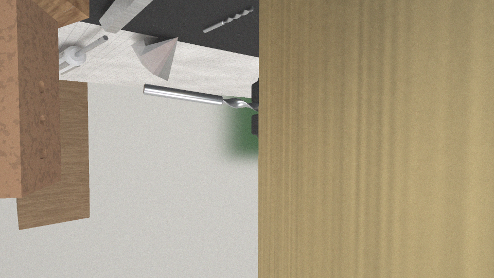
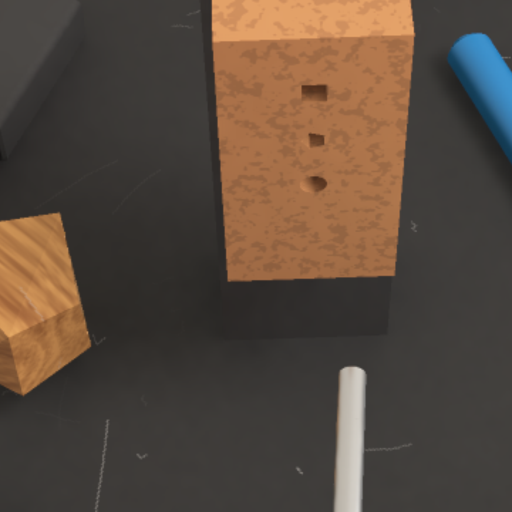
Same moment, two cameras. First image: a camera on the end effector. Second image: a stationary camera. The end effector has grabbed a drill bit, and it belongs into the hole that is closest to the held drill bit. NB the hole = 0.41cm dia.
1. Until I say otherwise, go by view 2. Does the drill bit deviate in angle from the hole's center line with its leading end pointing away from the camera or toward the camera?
Away
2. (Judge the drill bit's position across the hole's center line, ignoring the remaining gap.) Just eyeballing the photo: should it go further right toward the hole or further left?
It should go further left.
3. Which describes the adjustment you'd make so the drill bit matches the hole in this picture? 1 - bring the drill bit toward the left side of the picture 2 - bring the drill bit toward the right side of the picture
1
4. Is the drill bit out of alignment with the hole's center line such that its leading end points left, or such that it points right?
Right
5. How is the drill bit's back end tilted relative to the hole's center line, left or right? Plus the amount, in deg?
Left, 5 deg
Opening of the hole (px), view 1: (41, 87)
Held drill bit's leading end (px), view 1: (143, 88)
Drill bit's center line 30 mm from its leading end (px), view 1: (230, 102)
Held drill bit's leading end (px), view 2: (352, 372)
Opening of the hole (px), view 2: (313, 184)
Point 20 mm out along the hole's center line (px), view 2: (320, 300)
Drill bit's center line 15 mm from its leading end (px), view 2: (348, 468)
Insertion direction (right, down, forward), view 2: [-0.02, -0.77, 0.64]
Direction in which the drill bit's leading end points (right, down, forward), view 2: [0.08, -0.69, 0.72]
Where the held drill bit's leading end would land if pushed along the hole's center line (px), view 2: (338, 183)
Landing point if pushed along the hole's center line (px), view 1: (35, 85)
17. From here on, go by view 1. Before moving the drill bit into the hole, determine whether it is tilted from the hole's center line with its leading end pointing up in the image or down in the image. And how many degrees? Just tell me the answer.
Up, 7 deg
